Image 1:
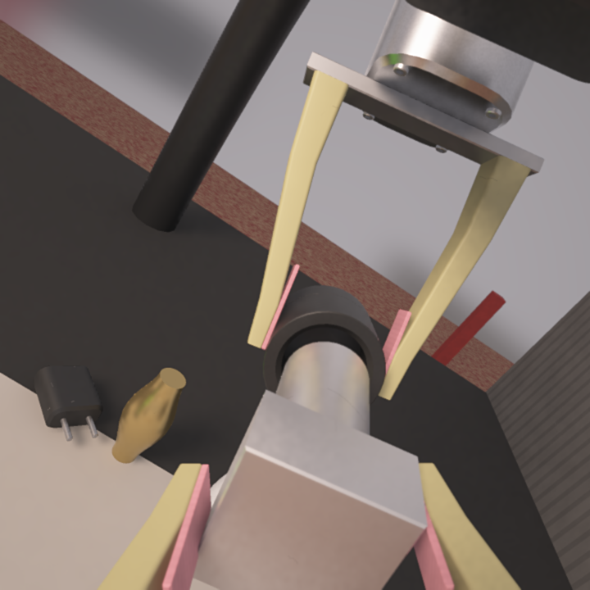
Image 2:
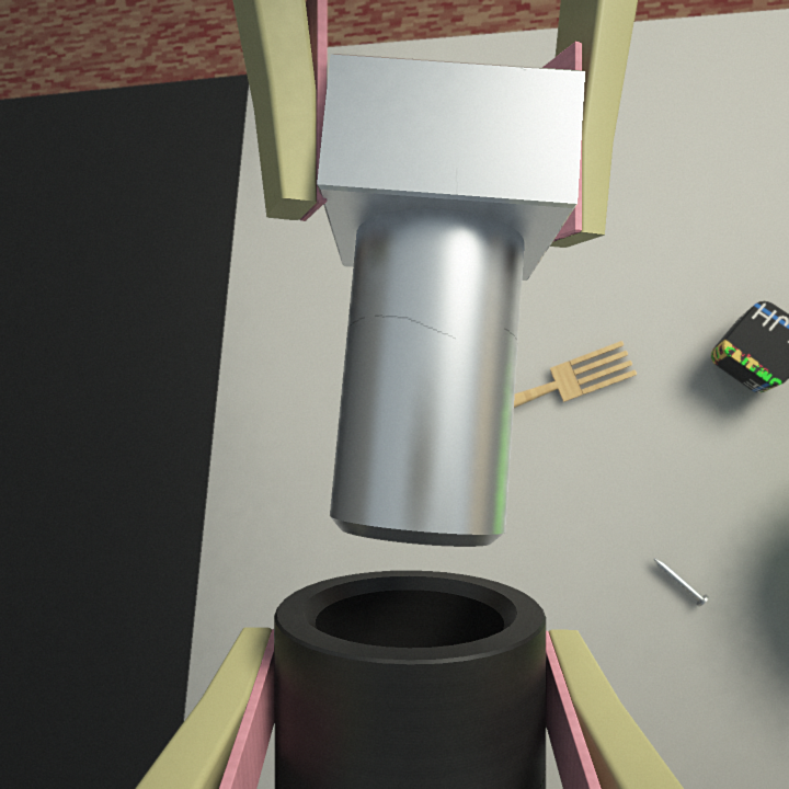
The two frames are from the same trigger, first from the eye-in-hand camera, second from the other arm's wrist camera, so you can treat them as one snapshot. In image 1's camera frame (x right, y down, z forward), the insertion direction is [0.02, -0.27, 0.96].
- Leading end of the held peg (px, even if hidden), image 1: (326, 378)
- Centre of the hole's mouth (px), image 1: (324, 370)
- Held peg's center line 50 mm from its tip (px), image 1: (308, 485)
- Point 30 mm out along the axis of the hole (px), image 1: (328, 413)
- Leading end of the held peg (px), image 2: (415, 535)
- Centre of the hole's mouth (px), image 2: (409, 606)
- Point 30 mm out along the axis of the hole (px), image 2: (409, 422)
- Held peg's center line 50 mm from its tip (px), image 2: (440, 232)
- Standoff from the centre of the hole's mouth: 12.1 mm
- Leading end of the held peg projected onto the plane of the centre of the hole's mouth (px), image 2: (415, 611)
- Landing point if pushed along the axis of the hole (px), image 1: (324, 363)

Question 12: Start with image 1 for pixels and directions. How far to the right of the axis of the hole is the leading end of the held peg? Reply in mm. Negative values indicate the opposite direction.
0.3

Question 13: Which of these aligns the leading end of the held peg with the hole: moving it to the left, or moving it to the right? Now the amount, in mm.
Left, 0.3 mm

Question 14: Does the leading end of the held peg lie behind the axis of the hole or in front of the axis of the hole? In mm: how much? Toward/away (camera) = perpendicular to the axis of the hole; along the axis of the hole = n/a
In front, 2.7 mm

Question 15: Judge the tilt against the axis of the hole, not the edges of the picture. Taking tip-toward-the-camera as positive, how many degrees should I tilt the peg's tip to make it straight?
-4 degrees

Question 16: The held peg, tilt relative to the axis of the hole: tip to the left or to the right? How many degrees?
Right, 7°

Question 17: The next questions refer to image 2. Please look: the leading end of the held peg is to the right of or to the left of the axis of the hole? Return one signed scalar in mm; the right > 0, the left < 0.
1.0

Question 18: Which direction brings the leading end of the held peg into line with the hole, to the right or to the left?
Left

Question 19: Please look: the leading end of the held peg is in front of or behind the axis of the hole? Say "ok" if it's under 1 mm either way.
In front

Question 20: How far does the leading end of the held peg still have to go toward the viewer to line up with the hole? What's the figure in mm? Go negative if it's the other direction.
-2.5
